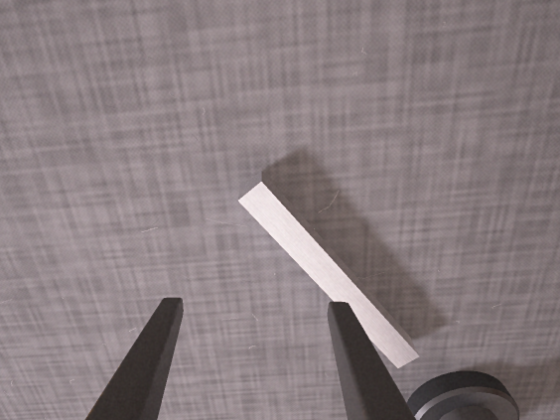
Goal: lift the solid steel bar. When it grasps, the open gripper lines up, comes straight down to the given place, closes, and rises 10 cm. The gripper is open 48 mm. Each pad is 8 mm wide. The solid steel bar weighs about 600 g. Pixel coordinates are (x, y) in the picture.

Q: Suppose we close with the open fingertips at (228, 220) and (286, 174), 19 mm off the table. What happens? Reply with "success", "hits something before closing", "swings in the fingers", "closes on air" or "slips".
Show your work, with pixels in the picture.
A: Way in: clear.
The fingers overlap it by 3 mm from their tips.
Width at the pads: 18 mm
Once gripped, the pads press on it head-on.
Weight: about 600 g
Center of mass: (335, 277), 84 mm horizontally from the middle of where it's gripped
That's more twist than the pads can resist.
Answer: swings in the fingers
